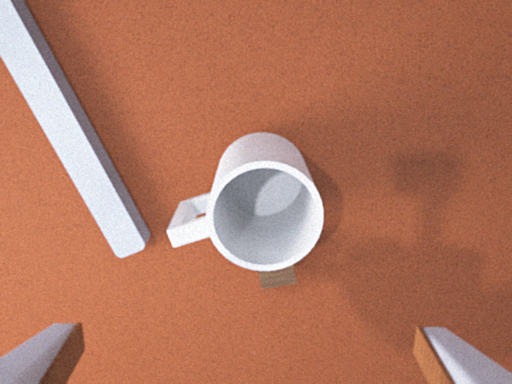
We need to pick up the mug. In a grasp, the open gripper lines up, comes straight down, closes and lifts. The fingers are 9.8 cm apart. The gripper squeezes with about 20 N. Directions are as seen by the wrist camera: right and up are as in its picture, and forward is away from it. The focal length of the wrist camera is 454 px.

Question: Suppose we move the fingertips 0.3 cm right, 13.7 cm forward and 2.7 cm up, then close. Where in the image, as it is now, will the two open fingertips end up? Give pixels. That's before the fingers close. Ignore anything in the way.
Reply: (175, 218) and (339, 220)

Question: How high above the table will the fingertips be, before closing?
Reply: 8.2 cm

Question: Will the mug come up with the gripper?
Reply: Yes

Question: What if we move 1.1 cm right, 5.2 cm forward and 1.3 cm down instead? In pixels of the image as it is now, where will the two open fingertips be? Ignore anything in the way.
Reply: (158, 326) and (396, 329)

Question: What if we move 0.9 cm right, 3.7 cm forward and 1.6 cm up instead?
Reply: (144, 261) and (403, 264)
